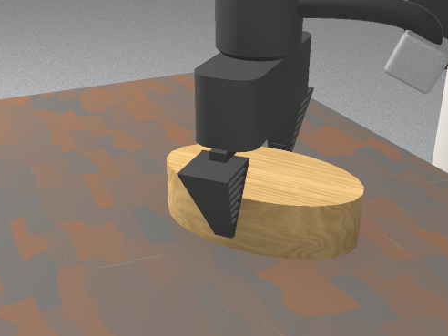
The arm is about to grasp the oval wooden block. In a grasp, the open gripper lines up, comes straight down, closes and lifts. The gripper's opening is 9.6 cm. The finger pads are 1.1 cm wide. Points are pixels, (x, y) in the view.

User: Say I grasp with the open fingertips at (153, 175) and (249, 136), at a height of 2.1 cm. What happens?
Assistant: A finger catches its edge, and pushes it aside.
